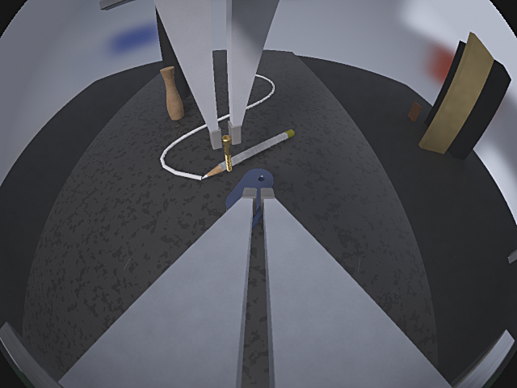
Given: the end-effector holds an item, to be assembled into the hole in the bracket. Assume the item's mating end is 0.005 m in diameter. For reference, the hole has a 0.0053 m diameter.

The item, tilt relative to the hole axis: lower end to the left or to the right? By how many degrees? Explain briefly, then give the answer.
Lower end at [229, 169]
30 mm back along its center line: [226, 144]
If it were straight, that would be at [226, 143]
The difference has a component of 0.1 px to the left
At about 1.23 px/mm, that's 0.1 / 1.23 = 0.1 mm
Its back end leans asin(0.1 / 30) = 0° that way
Answer: 0°
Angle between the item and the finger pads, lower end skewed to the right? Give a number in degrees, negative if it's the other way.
1
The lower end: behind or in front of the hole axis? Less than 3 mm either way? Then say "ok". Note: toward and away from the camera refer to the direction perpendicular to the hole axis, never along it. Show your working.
Lower end at [229, 169], hole at [261, 178]
Gap along the axis ≈ 2.1 mm
Pushed straight in, it lands at [229, 170]
Its miss has a component of 8.4 px away from the viewer
Scale that way ≈ 0.8 px/mm
Offset = 8.4 / 0.8 = 10.5 mm
Answer: behind
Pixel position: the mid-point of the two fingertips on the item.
[226, 142]
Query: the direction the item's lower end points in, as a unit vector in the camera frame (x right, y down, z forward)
[-0.04, 0.58, 0.82]
